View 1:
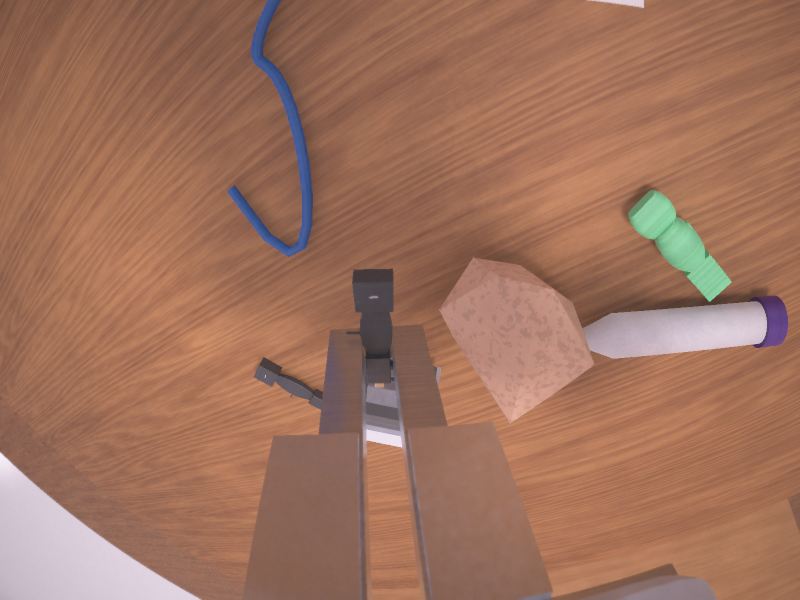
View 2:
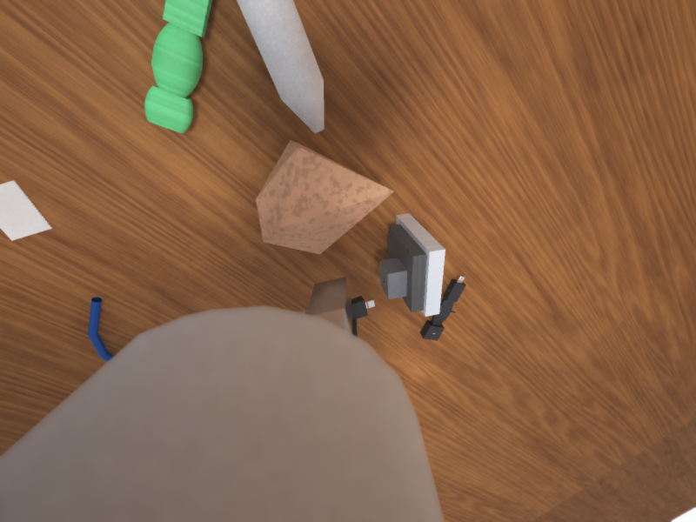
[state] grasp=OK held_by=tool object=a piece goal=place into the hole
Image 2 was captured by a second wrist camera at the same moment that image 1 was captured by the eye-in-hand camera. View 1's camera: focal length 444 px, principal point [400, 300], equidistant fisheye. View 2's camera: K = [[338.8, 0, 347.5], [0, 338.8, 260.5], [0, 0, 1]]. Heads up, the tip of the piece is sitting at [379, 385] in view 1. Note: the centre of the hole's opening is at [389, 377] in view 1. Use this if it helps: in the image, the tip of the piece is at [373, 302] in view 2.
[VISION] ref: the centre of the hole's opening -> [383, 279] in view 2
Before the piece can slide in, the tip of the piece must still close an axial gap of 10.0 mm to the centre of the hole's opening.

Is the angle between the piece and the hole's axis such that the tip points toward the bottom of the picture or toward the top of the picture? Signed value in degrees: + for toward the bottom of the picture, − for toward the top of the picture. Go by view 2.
-8
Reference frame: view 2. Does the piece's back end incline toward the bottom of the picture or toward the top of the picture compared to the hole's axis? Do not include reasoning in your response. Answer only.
down
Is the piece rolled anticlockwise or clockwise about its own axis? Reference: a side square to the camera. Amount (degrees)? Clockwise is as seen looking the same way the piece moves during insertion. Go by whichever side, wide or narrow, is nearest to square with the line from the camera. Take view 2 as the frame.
Unclear from this view: somewhere between 56 degrees clockwise and 0 degrees. A closer look or another angle would help.
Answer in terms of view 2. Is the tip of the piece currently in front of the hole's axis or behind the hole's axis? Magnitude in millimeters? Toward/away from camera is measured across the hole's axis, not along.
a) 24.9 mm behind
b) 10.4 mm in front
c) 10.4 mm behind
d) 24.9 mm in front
b
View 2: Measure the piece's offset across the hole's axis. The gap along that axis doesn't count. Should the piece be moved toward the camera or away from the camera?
away from the camera
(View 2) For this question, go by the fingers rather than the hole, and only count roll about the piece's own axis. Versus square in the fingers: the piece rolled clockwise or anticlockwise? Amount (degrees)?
Hard to tell from this view: probably between 18 degrees clockwise and 13 degrees anticlockwise. I'd look again from closer, or from another side.
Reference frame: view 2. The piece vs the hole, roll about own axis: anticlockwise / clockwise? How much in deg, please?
Hard to tell from this view: somewhere between 15 degrees clockwise and 15 degrees anticlockwise. I'd look again from closer, or from another side.
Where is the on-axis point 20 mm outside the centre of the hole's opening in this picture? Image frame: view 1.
[394, 343]
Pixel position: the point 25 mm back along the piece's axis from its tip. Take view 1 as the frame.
[376, 340]
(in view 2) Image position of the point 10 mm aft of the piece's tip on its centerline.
[355, 308]
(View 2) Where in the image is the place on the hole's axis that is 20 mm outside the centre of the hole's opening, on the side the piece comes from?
[347, 286]
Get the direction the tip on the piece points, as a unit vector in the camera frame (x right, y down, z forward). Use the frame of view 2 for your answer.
[0.94, -0.30, 0.18]
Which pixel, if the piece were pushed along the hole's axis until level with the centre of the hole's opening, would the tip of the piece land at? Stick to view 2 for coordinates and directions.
[392, 298]
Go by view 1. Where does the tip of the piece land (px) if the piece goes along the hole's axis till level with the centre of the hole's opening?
[377, 401]
